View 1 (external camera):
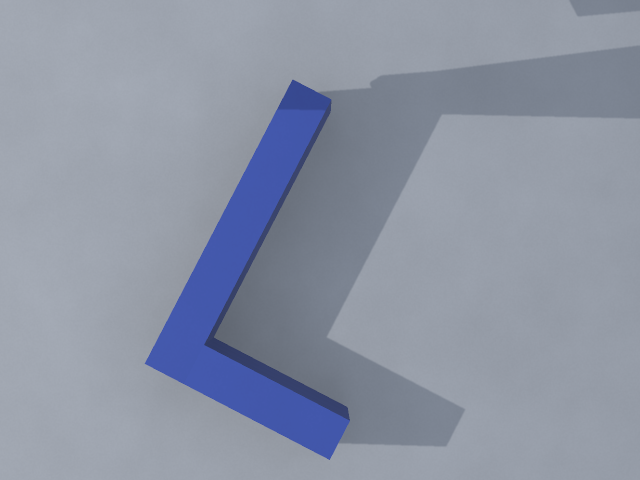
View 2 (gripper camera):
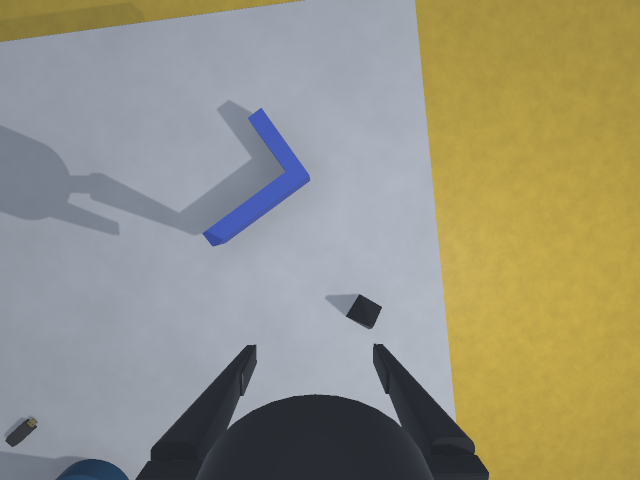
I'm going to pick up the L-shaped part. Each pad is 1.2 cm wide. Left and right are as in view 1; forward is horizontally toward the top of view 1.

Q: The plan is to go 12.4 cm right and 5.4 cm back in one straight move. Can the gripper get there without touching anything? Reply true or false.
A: true
